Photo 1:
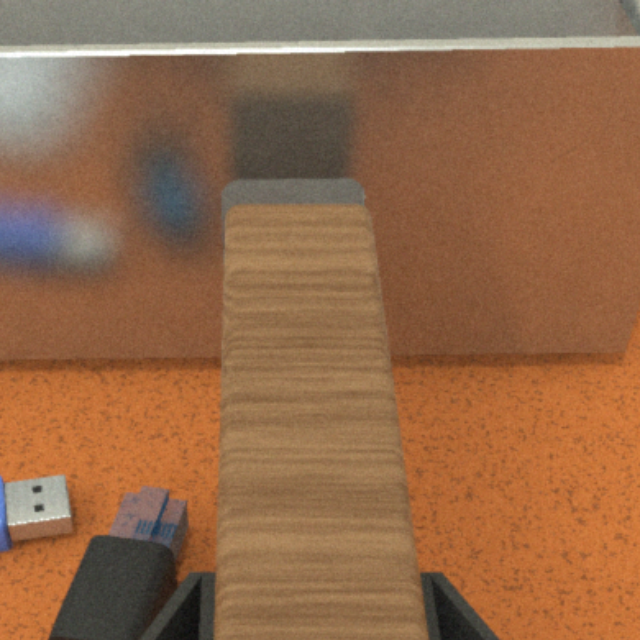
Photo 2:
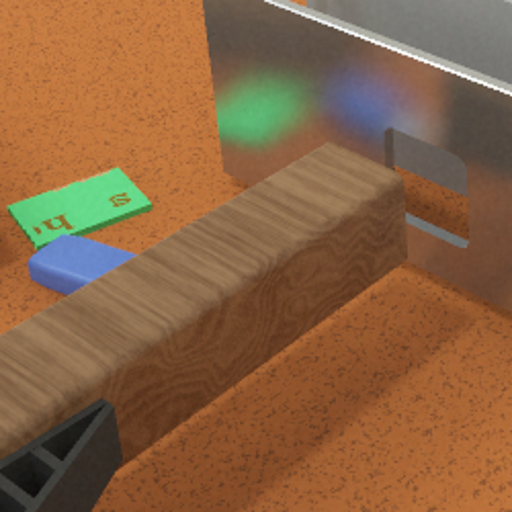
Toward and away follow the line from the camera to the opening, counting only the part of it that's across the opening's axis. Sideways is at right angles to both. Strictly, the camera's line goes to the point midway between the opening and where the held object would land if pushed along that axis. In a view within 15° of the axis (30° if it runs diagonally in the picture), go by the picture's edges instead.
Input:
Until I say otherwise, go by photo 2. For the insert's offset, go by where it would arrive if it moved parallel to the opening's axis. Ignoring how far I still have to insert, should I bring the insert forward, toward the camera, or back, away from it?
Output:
I should bring it back.
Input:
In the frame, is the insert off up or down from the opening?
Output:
up
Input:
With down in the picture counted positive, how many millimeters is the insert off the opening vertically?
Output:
-5.3 mm
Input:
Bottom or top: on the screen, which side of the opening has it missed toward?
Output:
top
